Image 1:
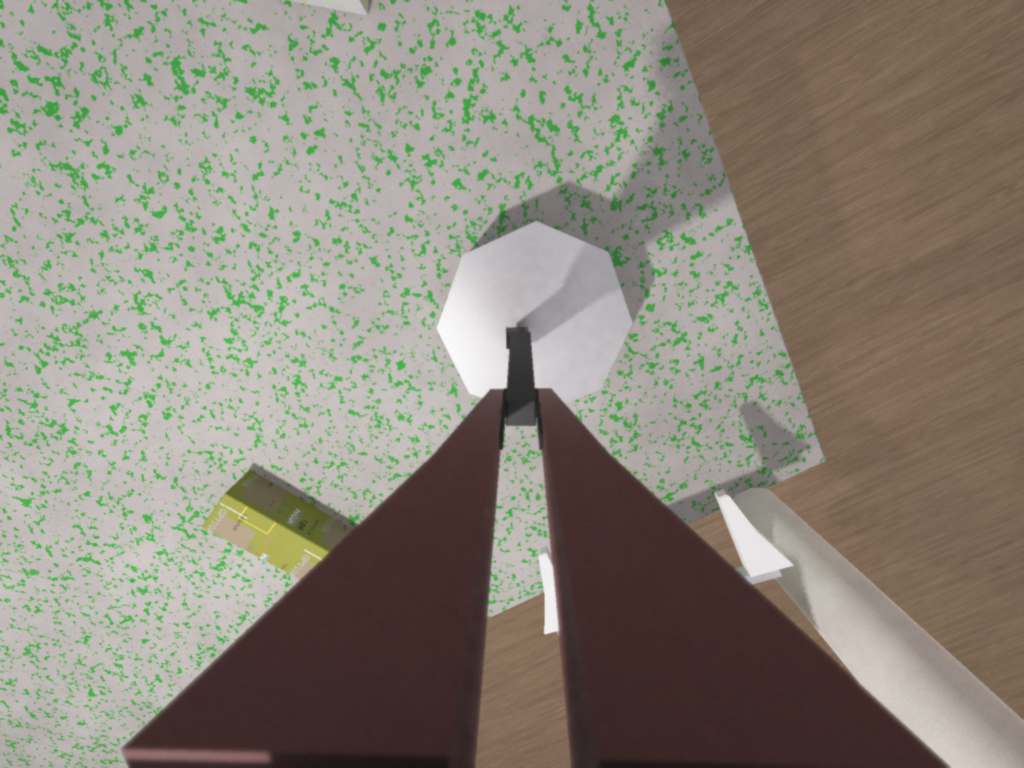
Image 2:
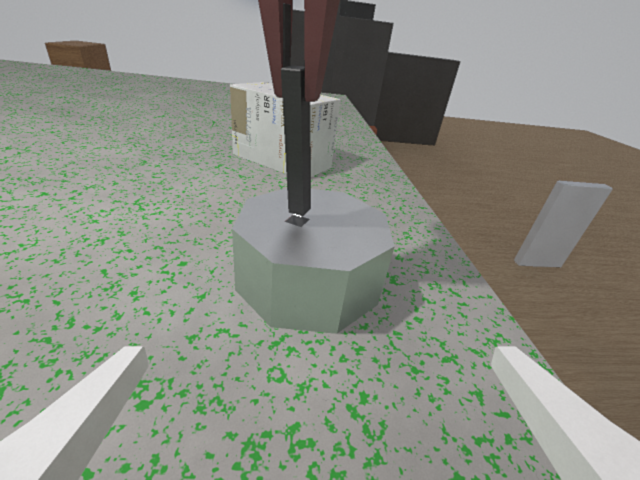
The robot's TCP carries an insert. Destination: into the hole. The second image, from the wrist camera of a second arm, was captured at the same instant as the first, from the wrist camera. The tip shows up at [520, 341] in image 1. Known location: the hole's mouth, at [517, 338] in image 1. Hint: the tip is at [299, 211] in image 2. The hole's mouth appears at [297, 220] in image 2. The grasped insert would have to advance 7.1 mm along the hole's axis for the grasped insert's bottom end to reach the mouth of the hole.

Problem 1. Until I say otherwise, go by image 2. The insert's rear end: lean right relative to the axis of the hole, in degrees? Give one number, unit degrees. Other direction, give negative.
-5.4

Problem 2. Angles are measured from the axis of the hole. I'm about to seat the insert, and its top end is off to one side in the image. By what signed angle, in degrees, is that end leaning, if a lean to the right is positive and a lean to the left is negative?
-5.4°

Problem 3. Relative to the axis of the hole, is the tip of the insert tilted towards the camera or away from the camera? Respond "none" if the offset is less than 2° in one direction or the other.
away

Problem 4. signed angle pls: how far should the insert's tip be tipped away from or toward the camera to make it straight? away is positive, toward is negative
-2.9°
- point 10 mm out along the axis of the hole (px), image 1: [518, 342]
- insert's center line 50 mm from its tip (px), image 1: [520, 378]
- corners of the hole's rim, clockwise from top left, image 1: [506, 327], [528, 326], [528, 348], [506, 349]
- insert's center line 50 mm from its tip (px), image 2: [297, 131]
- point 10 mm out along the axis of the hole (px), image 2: [298, 206]
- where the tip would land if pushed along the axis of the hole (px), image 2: [299, 220]
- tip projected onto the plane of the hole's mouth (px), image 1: [519, 338]

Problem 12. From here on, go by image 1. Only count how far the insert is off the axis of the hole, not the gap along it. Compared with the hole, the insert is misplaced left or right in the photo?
Right

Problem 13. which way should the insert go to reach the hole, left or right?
left

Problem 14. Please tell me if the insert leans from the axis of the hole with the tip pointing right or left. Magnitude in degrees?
right, 3.6°

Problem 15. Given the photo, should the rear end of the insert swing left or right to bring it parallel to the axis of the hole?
right
